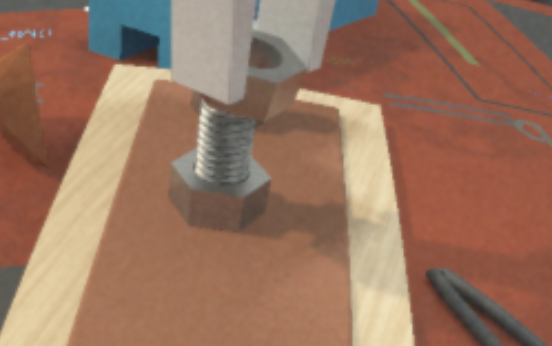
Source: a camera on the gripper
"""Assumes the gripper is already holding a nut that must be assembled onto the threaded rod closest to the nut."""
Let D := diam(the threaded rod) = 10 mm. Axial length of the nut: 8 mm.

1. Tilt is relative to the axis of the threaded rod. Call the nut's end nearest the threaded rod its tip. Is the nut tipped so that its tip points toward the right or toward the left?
Its tip points toward the left.
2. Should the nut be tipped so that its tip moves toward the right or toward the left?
Its tip should move toward the right.
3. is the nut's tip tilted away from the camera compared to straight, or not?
yes
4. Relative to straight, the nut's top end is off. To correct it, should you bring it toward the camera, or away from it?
away
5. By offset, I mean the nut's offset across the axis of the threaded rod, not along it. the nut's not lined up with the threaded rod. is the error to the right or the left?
to the right
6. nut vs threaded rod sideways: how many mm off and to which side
1.4 mm, right
